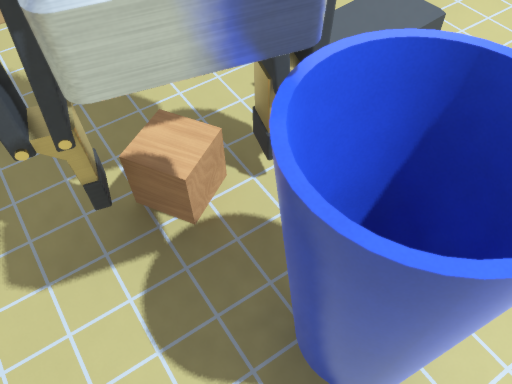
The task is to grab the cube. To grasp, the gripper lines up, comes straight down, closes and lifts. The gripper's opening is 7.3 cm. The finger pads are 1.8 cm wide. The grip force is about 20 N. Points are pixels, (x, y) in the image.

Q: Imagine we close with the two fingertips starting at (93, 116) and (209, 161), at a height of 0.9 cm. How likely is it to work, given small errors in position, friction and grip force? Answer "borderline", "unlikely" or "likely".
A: unlikely
